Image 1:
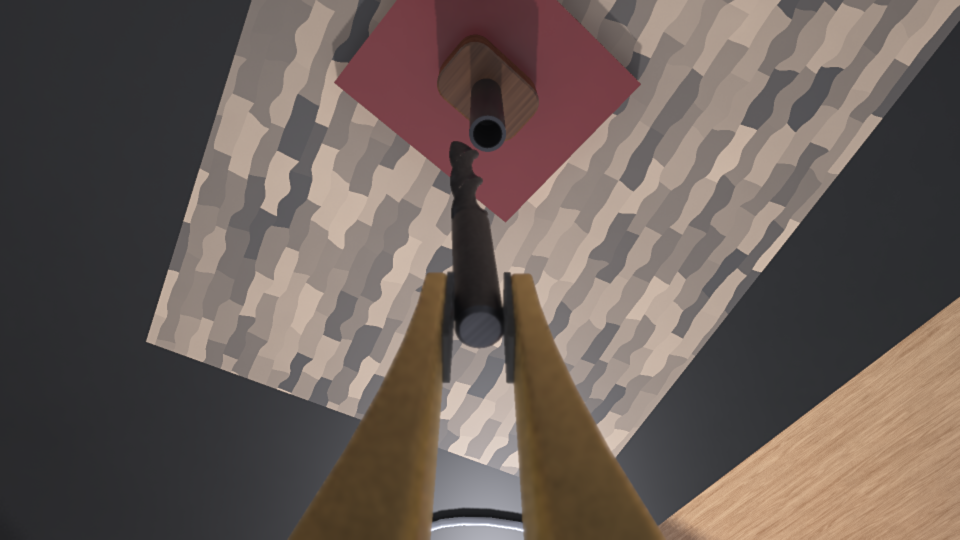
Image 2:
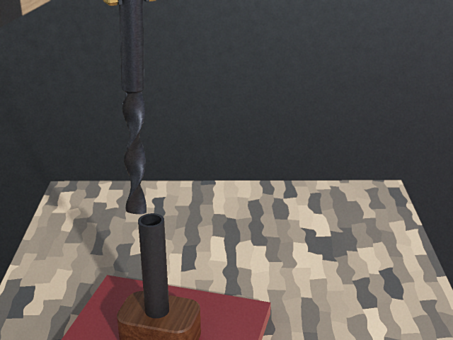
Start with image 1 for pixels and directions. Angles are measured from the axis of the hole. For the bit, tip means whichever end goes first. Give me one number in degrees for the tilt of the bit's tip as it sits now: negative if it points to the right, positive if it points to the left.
+2.9°
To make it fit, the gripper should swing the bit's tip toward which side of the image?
Right
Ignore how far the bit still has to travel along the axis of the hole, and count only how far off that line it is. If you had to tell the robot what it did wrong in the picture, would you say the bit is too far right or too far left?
I'd say it's too far left.
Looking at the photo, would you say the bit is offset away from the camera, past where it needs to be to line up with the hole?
Yes
